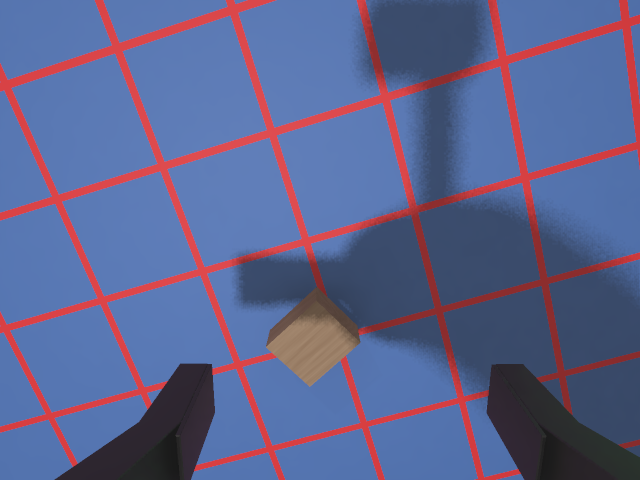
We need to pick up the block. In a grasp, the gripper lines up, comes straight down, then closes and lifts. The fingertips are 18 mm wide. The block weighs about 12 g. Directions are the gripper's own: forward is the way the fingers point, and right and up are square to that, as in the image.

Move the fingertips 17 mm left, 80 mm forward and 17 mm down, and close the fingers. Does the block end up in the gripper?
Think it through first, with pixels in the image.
Open fingertips: (217, 328) and (394, 328)
Their height above the table: 12 mm
Way in: clear.
The fingers overlap it by 7 mm from their tips.
Width at the pads: 45 mm
Once gripped, the pads press on it head-on.
Weight: about 12 g
Center of mass: (313, 336), 5 mm horizontally from the middle of where it's gripped
The pads can hold that.
Answer: Yes
